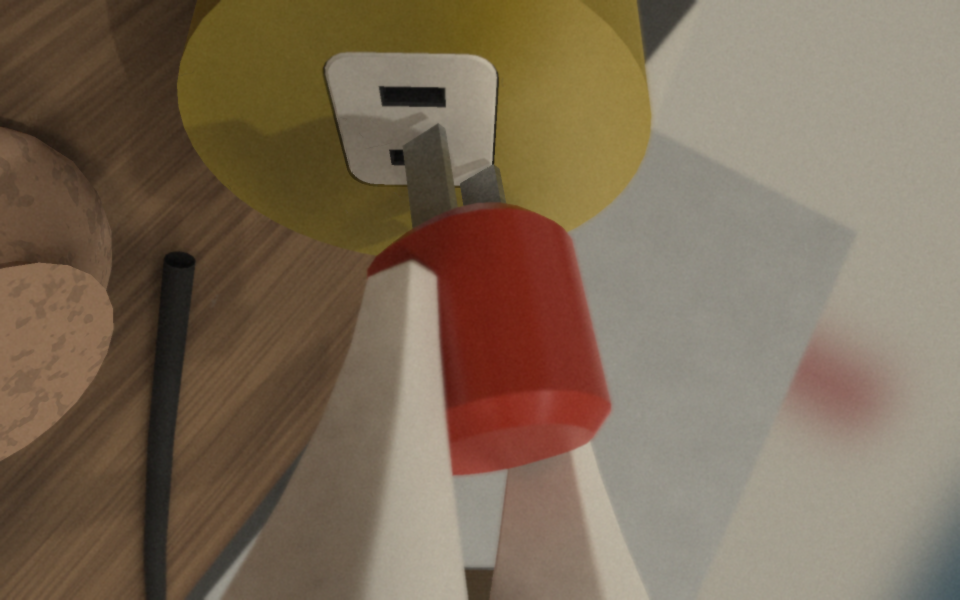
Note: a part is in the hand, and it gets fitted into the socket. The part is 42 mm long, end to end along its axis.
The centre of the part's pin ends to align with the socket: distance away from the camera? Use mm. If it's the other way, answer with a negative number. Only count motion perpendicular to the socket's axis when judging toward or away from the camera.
-2.6

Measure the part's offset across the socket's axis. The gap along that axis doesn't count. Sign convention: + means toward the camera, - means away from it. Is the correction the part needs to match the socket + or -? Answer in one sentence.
The correction is +.

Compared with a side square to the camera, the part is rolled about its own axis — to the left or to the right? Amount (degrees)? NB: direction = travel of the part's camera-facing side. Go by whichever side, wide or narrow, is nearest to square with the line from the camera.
Left, 33°

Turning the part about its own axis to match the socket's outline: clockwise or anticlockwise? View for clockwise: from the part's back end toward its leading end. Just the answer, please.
Clockwise

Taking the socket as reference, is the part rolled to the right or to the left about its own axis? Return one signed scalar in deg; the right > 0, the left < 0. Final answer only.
-37

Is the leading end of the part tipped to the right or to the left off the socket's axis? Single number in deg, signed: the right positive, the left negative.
-9

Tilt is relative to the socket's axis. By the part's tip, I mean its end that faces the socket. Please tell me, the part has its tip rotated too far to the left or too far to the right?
Too far to the left.

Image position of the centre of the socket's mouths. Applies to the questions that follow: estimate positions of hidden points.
(416,129)

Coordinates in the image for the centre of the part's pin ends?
(452,155)

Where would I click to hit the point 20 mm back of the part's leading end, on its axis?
(472,280)

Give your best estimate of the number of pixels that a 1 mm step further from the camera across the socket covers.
4.8

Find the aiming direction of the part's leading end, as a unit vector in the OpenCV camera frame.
[-0.14, -0.89, 0.43]

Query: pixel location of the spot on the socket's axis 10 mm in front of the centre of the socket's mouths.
(412,189)

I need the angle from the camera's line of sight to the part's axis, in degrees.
52°

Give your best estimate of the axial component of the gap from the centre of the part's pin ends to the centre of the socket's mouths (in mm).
2.1 mm

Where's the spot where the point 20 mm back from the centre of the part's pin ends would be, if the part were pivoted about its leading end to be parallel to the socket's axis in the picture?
(448,281)

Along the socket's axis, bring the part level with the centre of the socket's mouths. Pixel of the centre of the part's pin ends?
(453,143)
